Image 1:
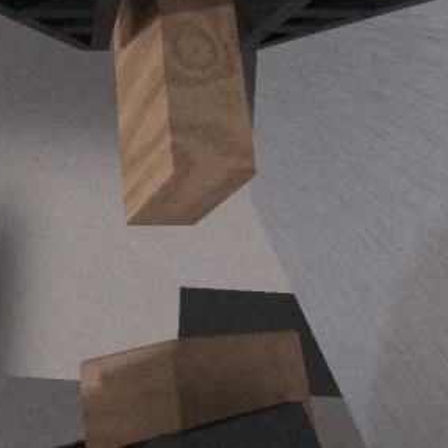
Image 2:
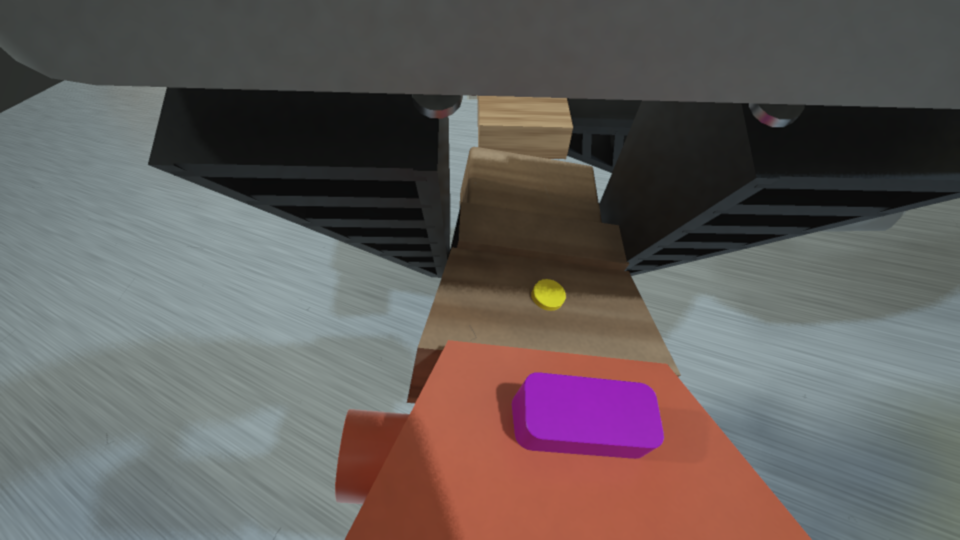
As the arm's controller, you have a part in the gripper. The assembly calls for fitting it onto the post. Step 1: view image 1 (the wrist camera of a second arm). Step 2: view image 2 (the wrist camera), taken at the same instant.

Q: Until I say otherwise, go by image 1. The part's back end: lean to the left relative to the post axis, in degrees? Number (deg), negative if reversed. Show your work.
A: Leading end at (178, 347)
10 mm back along its center line: (189, 441)
If it were straight, that would be at (185, 441)
The difference has a component of 4.1 px to the right
At about 8.87 px/mm, that's 4.1 / 8.87 = 0.5 mm
Its back end leans asin(0.5 / 10) = 3° that way, so its leading end points to the left
=> -3
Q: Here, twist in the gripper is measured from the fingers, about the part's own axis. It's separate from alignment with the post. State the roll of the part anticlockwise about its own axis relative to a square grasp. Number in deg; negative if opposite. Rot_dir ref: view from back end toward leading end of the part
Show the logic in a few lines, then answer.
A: Across its leading end, its midline runs from (118, 351) to (234, 342)
Square in the fingers, that would run from (115, 352) to (238, 341)
So it's rolled about 9° clockwise
=> -9
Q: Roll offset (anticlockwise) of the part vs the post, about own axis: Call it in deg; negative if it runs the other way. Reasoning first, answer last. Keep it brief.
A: Across its leading end, its midline runs from (118, 351) to (234, 342)
Matched to the post, that would run from (115, 352) to (238, 341)
So it's rolled about 9° clockwise
=> -9
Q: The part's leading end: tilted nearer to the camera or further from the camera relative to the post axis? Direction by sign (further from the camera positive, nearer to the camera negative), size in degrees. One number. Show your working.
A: If it were straight, the part would be seen about 84° from end-on
It's seen about 87° from end-on
Its back end leans 87 - 84 = 3° further from the camera, so its leading end points nearer to the camera
=> -3
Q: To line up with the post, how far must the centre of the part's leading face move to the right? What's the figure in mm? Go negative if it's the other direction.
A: 2.4
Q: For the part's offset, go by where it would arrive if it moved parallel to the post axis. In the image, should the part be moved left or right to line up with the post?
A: Right
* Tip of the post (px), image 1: (184, 202)
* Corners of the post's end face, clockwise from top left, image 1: (173, 172), (257, 174), (193, 225), (124, 225)
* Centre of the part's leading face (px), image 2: (524, 179)
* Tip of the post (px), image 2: (524, 142)
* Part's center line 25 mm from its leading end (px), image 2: (528, 263)
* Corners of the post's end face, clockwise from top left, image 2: (479, 125), (572, 127), (566, 159), (478, 157)
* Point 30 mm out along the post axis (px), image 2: (533, 224)
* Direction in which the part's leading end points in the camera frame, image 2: [0.02, -0.82, 0.57]
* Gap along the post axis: 17.2 mm
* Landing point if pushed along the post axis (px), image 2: (520, 136)
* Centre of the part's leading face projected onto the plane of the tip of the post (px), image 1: (166, 204)
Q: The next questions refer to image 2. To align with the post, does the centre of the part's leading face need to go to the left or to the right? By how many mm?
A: 0.8 mm right
